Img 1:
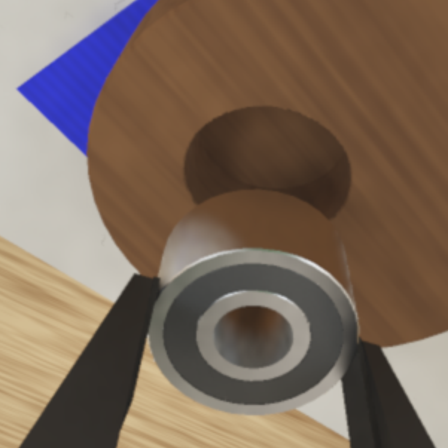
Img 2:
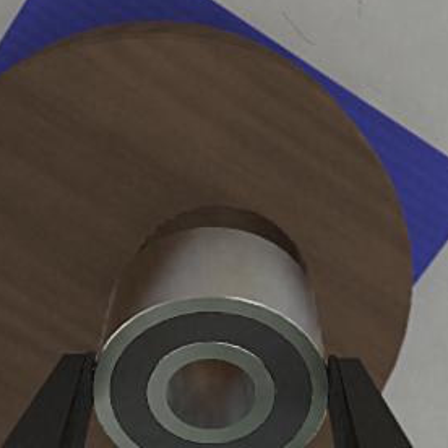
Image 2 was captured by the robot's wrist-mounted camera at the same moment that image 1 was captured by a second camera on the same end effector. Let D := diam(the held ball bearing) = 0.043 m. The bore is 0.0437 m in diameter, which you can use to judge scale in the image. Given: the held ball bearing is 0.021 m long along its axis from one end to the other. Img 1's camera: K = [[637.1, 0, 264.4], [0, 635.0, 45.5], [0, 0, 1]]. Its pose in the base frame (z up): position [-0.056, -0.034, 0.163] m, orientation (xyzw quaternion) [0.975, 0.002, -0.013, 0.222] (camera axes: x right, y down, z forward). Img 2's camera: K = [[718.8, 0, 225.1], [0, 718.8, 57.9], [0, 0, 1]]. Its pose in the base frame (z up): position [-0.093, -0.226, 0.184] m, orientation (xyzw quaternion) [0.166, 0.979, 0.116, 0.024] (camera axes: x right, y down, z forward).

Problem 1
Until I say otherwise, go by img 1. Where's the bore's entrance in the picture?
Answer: (266, 177)

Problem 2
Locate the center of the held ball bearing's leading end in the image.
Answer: (254, 268)

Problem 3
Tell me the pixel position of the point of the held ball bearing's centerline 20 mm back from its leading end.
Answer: (253, 334)

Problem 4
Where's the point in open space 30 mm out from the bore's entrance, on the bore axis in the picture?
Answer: (255, 266)

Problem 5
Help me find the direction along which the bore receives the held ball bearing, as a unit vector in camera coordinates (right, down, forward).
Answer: [0.08, -0.47, 0.88]

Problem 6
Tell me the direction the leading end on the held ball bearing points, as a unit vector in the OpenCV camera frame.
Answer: [0.00, -0.34, 0.94]

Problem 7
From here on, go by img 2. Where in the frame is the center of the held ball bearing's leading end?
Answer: (212, 316)

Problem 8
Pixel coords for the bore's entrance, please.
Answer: (218, 292)

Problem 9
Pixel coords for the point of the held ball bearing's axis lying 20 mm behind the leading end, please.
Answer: (211, 390)

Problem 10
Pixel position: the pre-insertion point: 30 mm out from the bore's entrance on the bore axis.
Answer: (221, 366)

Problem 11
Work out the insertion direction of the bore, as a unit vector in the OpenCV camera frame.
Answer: [-0.03, -0.17, 0.98]

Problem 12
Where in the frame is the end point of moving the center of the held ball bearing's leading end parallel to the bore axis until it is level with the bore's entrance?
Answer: (211, 264)

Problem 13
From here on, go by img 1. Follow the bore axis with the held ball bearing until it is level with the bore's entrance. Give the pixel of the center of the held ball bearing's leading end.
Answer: (263, 199)

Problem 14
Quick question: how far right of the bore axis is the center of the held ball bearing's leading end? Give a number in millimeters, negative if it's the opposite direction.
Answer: 0

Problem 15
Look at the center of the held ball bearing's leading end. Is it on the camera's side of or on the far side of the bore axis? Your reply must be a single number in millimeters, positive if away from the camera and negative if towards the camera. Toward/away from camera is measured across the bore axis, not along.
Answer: 8

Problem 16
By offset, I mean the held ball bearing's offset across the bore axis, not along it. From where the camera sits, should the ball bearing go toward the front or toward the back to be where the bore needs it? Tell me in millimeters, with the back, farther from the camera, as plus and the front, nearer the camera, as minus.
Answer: -8 mm

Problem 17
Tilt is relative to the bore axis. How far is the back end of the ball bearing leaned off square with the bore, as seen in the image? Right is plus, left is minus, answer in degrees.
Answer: 4°

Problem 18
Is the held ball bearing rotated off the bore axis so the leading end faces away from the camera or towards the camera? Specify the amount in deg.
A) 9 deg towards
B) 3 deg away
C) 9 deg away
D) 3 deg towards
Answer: C

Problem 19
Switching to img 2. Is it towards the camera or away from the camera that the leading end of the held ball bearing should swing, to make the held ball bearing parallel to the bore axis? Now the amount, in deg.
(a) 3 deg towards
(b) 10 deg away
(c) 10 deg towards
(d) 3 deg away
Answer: b

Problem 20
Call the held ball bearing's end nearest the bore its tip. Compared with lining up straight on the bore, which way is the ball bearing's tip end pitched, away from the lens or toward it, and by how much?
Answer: Toward the lens, 10°
